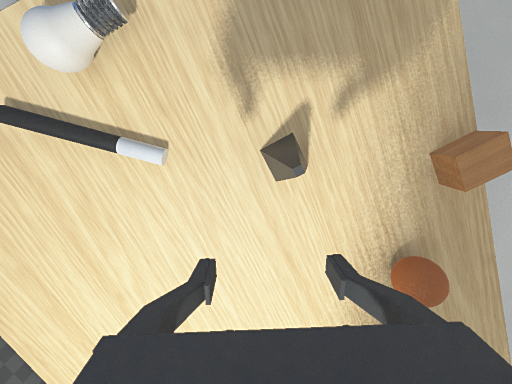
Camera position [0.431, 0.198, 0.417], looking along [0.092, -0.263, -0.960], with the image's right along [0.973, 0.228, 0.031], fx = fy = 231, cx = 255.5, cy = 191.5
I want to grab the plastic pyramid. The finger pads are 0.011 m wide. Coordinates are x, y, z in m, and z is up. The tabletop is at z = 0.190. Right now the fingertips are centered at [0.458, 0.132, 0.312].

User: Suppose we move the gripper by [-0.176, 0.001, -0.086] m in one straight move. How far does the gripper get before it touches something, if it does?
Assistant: All the way

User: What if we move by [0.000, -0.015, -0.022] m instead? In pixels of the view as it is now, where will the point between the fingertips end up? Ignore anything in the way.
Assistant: [262, 266]

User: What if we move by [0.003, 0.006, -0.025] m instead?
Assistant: [275, 234]
